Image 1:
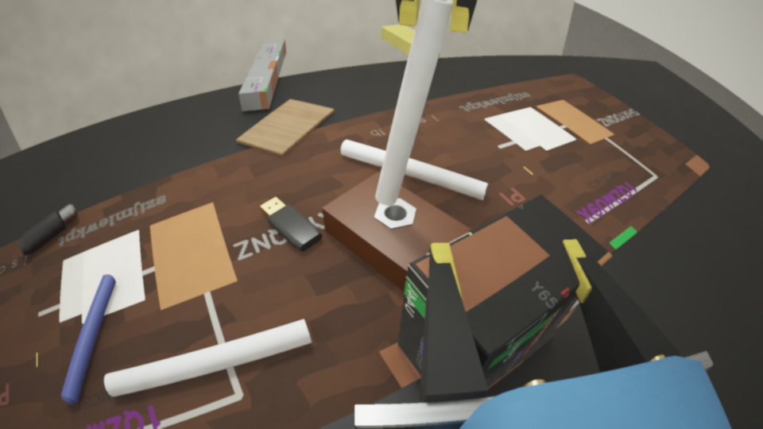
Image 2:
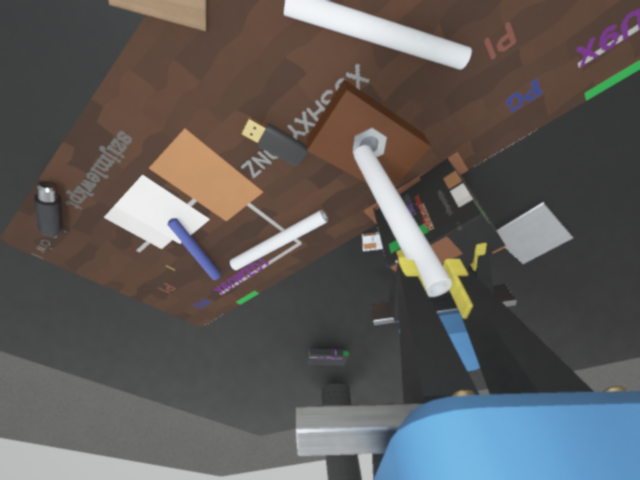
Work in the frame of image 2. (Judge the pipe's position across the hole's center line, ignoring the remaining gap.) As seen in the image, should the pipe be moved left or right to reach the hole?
Right
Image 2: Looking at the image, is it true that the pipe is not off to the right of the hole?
Yes
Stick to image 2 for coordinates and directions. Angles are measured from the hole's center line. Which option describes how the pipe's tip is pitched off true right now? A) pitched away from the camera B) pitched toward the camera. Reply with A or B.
B
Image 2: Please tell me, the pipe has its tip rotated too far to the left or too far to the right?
Too far to the left.
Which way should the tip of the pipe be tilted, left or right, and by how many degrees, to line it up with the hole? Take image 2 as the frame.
Right, 8 degrees
